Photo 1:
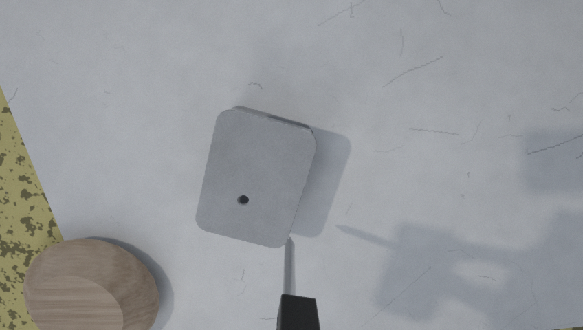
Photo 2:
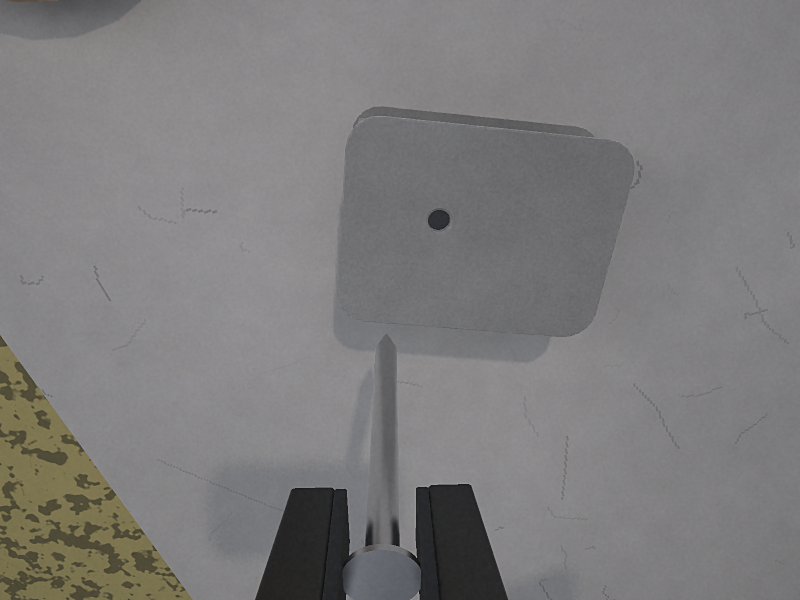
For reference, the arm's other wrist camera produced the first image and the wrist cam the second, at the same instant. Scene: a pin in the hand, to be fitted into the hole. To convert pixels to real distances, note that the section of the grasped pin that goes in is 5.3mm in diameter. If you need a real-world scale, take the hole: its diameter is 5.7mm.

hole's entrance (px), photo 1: (243, 200)
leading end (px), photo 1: (289, 237)
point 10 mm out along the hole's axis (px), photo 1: (240, 208)
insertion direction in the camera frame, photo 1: [0.00, -0.28, 0.96]
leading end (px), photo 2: (386, 335)
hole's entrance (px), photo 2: (439, 221)
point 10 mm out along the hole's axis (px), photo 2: (443, 233)
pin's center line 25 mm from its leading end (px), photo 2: (385, 388)
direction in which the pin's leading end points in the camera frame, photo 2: [-0.01, -0.41, 0.91]
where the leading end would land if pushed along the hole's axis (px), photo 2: (386, 322)
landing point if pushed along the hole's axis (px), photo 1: (290, 230)

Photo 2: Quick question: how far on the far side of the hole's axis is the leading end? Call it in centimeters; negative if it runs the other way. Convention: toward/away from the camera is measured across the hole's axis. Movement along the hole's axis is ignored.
+2.66

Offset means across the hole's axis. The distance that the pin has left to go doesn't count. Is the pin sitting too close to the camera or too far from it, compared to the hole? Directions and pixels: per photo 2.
Too far

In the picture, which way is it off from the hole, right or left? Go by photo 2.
left

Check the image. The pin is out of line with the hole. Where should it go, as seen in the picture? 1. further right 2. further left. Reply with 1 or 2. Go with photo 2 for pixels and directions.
1

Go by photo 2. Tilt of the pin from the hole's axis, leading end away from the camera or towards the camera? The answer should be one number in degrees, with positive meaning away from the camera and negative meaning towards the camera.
0

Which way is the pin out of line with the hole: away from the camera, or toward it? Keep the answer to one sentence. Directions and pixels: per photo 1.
It is out of line away from the camera.

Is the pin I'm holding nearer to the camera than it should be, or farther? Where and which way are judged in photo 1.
It's farther than it should be.
